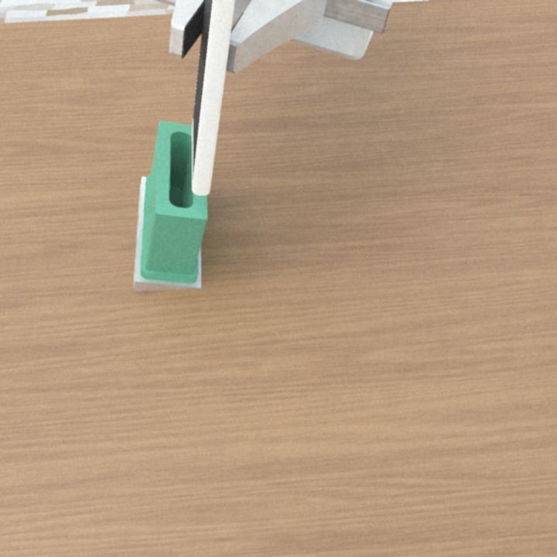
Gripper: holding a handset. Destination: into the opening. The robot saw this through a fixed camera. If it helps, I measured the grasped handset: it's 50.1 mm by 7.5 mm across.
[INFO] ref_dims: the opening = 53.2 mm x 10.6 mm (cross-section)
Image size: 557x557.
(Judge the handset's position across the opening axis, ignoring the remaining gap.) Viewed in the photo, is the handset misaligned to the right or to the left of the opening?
Right
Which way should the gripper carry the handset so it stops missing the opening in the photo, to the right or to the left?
It should carry it to the left.
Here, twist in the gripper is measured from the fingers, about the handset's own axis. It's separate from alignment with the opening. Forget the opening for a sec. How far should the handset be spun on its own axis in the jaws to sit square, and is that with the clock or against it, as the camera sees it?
21 degrees with the clock
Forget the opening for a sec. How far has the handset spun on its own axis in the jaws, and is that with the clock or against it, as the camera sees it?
21 degrees against the clock
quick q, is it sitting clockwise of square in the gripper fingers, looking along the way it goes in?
no
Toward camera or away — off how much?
3.6 mm toward the camera.
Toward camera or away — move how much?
3.6 mm away from the camera.
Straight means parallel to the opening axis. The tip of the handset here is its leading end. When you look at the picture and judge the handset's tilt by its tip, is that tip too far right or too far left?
The tip is too far right.
